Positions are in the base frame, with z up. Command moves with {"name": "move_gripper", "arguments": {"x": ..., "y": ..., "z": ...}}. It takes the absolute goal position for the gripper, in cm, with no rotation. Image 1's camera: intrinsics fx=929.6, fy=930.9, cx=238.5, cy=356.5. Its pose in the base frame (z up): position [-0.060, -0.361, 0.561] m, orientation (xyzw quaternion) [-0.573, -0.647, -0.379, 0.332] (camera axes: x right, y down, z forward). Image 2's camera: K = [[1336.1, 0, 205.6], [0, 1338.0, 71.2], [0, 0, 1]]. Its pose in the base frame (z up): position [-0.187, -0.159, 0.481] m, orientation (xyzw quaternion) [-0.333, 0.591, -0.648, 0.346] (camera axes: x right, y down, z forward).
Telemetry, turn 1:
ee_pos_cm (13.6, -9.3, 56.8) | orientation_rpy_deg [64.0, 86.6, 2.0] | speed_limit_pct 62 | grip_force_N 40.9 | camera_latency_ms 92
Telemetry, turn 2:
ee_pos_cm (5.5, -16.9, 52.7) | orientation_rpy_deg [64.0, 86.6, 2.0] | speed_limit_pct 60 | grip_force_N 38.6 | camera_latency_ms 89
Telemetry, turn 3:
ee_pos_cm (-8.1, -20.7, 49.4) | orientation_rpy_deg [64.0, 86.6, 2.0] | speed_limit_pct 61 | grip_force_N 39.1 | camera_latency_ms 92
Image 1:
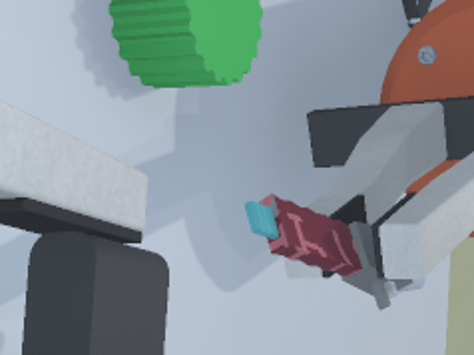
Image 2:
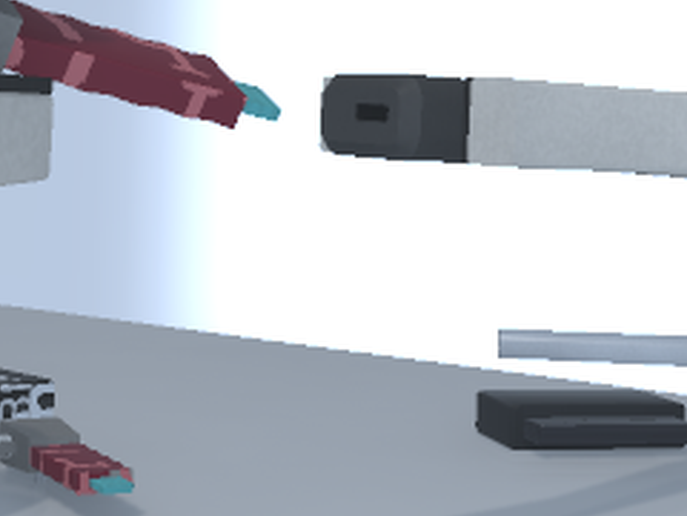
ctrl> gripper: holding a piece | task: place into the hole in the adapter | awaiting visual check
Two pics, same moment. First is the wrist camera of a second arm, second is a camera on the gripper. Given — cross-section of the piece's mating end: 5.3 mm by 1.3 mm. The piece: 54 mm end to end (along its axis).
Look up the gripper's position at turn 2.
(5.5, -16.9, 52.7)
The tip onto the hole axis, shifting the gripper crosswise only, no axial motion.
{"name": "move_gripper", "arguments": {"x": -6.4, "y": -20.7, "z": 49.5}}
